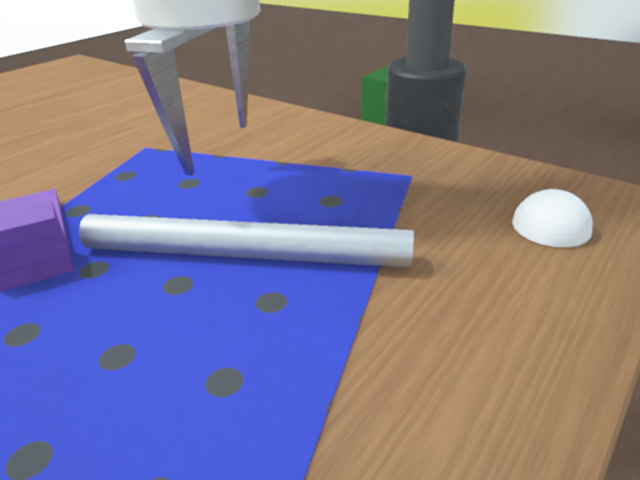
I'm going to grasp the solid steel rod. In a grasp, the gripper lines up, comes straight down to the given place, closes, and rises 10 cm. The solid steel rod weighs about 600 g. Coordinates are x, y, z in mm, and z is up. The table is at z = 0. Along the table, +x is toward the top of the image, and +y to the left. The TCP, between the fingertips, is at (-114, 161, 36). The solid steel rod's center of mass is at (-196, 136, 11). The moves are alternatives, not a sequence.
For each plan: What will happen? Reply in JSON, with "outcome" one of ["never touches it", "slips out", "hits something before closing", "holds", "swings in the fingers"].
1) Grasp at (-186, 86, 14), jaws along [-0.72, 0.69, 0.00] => {"outcome": "slips out"}
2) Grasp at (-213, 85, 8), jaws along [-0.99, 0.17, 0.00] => {"outcome": "swings in the fingers"}
